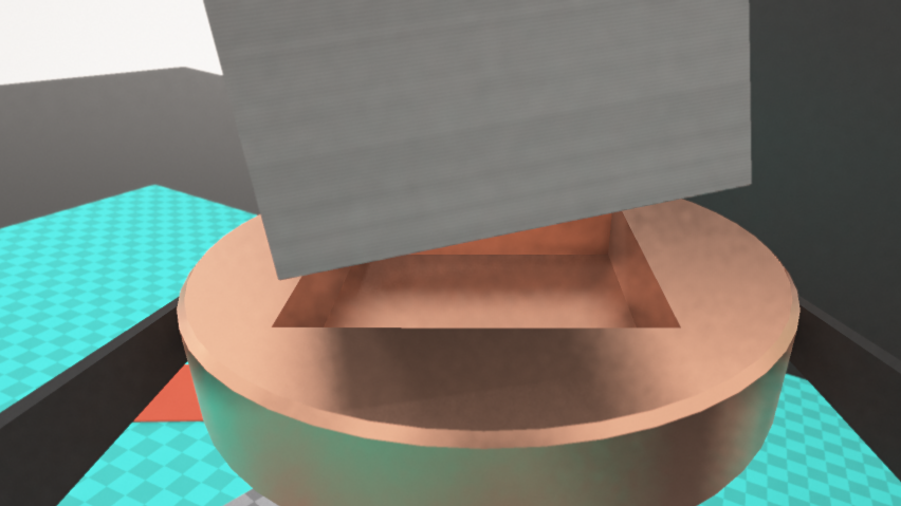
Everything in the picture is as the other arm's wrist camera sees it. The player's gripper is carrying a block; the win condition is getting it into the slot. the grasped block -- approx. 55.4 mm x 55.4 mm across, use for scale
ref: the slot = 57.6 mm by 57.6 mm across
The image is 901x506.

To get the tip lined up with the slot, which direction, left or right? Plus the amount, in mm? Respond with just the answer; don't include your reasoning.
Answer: Right, 0.2 mm
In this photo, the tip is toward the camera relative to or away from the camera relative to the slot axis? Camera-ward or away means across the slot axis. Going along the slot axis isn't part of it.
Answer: Toward
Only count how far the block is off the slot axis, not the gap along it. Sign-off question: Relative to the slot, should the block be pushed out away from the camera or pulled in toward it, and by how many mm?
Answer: Out away from the camera, 12.9 mm
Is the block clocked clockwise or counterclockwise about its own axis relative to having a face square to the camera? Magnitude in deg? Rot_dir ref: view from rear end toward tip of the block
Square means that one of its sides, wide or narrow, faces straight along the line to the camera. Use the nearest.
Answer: Counterclockwise, 11°
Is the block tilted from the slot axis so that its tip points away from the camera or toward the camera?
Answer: Toward
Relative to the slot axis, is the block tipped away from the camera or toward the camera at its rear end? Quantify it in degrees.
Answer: Away, 9°
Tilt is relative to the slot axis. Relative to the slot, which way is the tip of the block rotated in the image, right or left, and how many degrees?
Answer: Right, 8 degrees
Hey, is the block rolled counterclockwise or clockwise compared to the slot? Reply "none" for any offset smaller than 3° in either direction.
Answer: Counterclockwise
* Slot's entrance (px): (479, 247)
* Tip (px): (477, 195)
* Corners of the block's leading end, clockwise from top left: (300, 202), (582, 150), (751, 185), (278, 281)
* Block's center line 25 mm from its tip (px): (449, 18)
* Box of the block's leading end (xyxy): [278, 150, 751, 281]
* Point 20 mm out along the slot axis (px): (478, 135)
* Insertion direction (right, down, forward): [0.01, 0.88, 0.47]
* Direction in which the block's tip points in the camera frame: [0.15, 0.93, 0.33]
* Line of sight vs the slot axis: 67°
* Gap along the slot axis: 13.9 mm
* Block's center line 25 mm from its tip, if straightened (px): (475, 16)
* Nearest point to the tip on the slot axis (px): (478, 171)
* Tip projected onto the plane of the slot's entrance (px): (478, 278)
